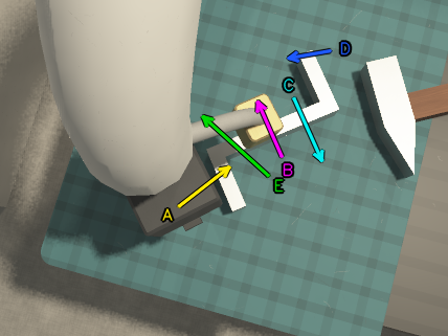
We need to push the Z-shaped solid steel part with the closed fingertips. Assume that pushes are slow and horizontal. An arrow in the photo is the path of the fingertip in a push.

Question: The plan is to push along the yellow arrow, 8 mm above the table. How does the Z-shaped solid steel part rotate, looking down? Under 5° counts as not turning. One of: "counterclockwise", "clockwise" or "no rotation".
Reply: no rotation
